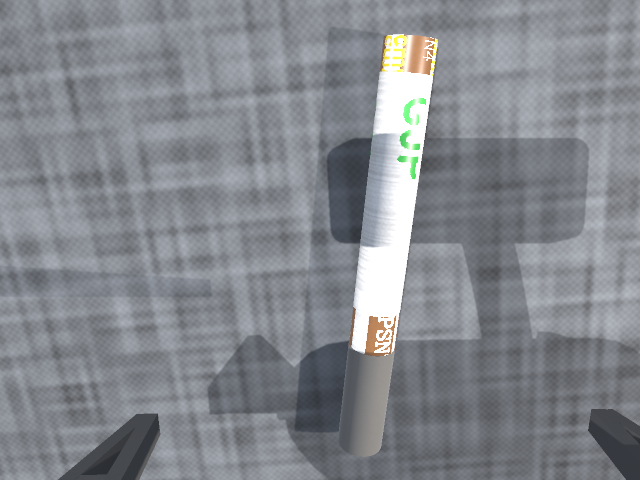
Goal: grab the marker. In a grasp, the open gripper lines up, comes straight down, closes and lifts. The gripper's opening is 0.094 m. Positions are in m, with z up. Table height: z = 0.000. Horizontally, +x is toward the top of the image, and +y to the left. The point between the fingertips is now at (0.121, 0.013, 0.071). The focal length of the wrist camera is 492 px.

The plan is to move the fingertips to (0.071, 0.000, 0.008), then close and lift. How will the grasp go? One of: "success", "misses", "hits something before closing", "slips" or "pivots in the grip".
success

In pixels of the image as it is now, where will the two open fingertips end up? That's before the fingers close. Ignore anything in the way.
(261, 431) and (516, 429)

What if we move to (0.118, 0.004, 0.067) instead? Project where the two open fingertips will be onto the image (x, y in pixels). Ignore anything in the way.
(205, 421) and (617, 417)
